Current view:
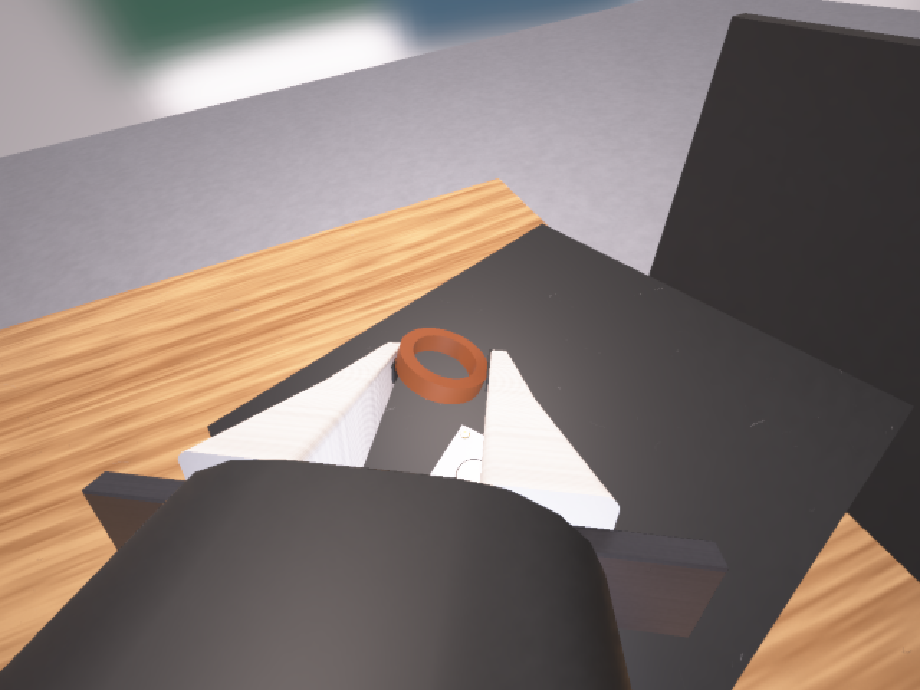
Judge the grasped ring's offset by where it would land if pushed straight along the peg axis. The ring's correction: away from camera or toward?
Toward the camera.
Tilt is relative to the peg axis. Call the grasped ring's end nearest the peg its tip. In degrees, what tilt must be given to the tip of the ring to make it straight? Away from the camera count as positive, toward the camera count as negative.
+8°
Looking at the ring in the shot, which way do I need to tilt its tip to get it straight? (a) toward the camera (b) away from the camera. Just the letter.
b
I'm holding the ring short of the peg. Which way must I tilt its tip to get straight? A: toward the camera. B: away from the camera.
B
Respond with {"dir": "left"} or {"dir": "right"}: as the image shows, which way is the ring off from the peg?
{"dir": "left"}
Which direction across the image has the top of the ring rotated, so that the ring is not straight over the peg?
Right
